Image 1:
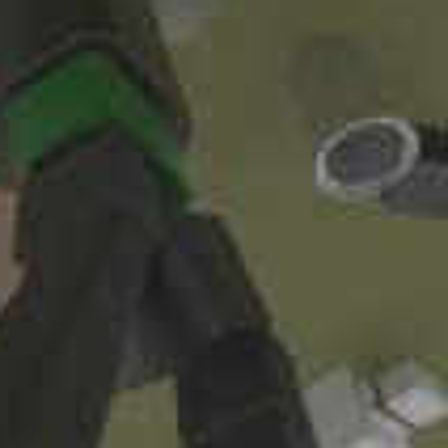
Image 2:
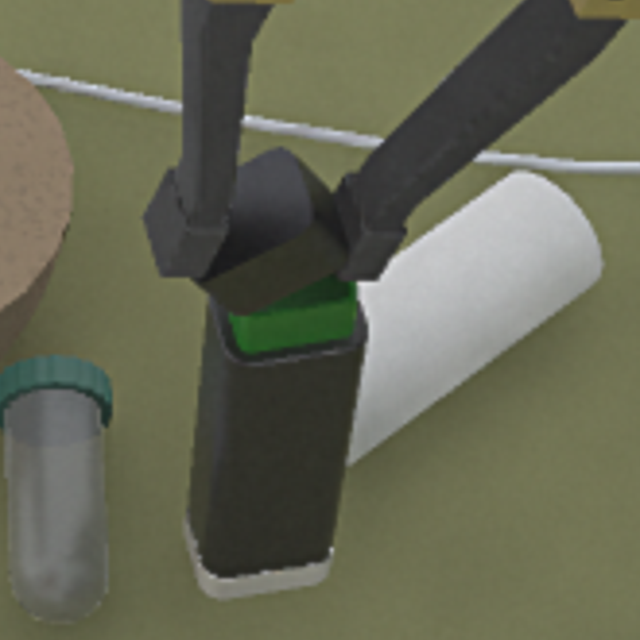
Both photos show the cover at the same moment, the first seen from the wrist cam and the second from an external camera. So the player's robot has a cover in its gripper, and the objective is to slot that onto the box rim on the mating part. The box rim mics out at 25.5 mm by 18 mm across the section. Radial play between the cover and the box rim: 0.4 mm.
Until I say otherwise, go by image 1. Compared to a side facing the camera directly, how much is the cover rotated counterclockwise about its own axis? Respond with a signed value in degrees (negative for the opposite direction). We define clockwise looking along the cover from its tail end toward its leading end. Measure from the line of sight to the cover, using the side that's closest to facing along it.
18

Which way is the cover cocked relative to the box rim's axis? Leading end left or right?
left

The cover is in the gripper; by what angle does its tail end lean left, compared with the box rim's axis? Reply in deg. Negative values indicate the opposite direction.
-12

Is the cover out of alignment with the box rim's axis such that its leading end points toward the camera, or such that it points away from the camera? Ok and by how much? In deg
toward, 30 deg

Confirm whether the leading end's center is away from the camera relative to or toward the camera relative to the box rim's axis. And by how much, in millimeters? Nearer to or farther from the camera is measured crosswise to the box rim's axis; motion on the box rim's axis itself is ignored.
away, 3 mm

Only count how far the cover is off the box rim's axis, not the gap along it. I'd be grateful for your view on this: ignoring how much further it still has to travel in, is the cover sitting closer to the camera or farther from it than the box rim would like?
farther

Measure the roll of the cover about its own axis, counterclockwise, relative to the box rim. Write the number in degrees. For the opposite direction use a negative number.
0
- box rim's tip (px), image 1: (107, 183)
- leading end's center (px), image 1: (134, 248)
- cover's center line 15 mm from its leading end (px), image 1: (178, 342)
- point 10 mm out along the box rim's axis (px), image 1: (118, 233)
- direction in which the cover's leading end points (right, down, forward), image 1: [-0.42, -0.88, 0.23]
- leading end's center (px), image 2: (279, 250)
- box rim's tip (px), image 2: (292, 275)
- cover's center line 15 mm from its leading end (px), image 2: (246, 220)
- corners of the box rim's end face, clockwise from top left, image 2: (223, 251), (339, 233), (362, 300), (244, 319)
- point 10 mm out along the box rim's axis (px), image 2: (296, 248)
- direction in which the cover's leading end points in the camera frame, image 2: [0.56, 0.45, 0.70]
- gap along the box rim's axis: 10 mm
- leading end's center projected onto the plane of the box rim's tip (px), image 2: (275, 279)
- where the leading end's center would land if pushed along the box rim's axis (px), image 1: (121, 196)

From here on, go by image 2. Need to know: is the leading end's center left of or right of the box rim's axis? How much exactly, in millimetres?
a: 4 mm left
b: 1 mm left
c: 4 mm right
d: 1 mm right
a

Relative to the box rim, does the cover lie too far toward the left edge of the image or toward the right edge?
It lies too far toward the left edge.
